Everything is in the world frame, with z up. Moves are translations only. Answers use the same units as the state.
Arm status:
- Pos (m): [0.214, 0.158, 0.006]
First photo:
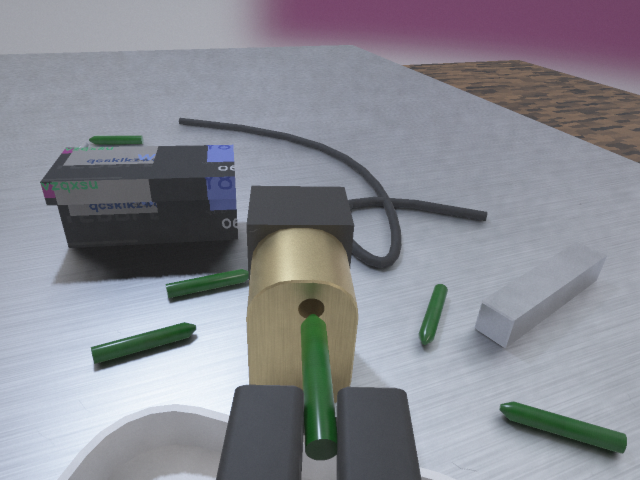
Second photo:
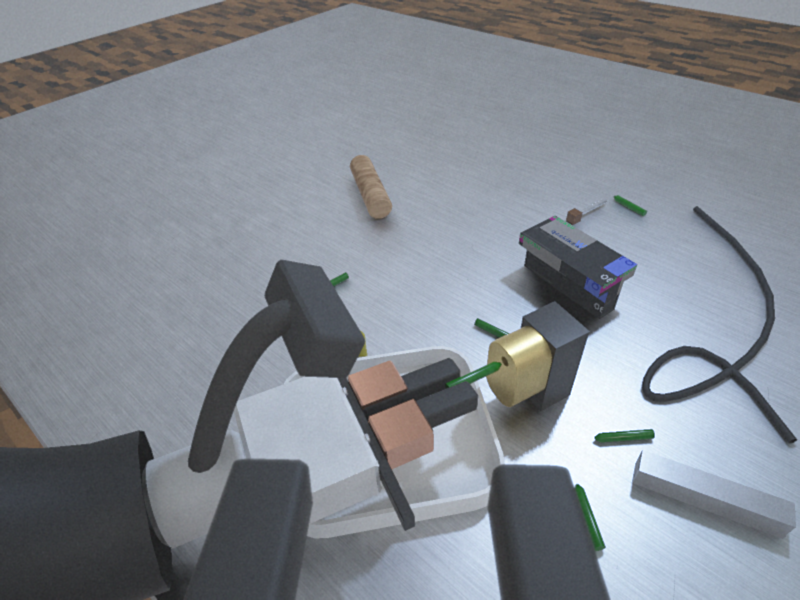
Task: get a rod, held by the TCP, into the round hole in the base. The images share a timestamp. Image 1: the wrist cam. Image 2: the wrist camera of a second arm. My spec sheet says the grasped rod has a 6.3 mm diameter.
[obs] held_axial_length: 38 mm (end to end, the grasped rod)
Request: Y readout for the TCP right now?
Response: 0.158
